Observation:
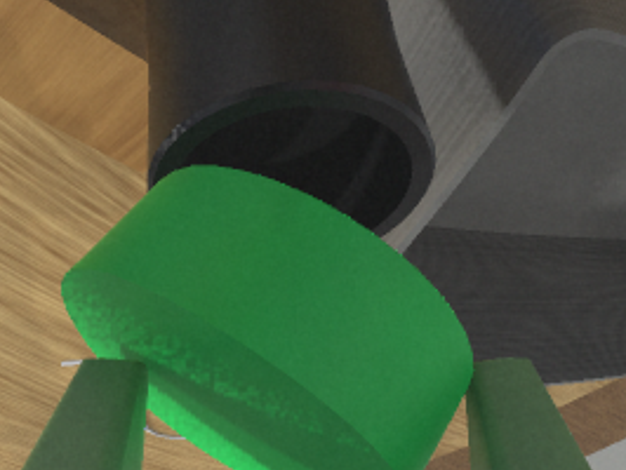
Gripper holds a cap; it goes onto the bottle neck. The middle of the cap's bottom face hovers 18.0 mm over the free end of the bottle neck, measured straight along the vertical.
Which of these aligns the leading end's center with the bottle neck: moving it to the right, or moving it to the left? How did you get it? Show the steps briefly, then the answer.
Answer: Leading end at (300, 303), bottle neck at (294, 191)
Gap along the axis ≈ 18.0 mm
Pushed straight on, it lands at (282, 191)
Its miss has a component of 12.2 px to the left
Scale that way ≈ 7.36 px/mm
Offset = 12.2 / 7.36 = 1.7 mm
Final answer: Right
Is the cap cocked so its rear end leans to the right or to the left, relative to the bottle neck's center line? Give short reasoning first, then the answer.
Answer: Leading end at (300, 303)
10 mm back along its center line: (254, 364)
If it were straight, that would be at (312, 376)
The difference has a component of 55.5 px to the left
At about 8.91 px/mm, that's 55.5 / 8.91 = 6.2 mm
Its rear end leans asin(6.2 / 10) = 38° that way, so its leading end points to the right
Final answer: Left
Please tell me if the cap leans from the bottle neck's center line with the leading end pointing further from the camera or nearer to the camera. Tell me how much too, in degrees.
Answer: Further, 5 degrees
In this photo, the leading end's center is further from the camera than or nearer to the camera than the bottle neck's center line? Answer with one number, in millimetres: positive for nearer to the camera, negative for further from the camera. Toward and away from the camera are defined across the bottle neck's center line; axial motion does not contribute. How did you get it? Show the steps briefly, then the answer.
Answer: Leading end at (300, 303), bottle neck at (294, 191)
Gap along the axis ≈ 18.0 mm
Pushed straight on, it lands at (282, 191)
Its miss has a component of 1.8 px nearer to the camera
Scale that way ≈ 4.48 px/mm
Offset = 1.8 / 4.48 = 0.4 mm
Final answer: 0.4
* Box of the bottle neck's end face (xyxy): [152, 90, 431, 267]
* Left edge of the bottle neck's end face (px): (156, 209)
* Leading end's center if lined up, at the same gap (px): (313, 302)
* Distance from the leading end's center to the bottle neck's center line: 1.7 mm
